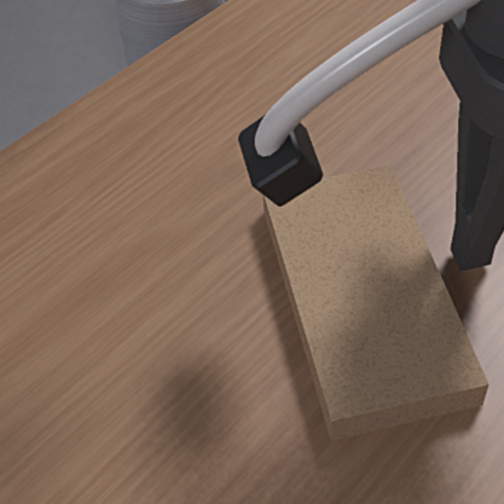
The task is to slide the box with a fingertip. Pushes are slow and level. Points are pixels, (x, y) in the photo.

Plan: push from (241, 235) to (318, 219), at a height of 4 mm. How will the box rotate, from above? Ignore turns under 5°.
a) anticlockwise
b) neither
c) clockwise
c

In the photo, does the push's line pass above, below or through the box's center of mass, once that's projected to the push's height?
Above it

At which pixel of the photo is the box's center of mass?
(364, 289)
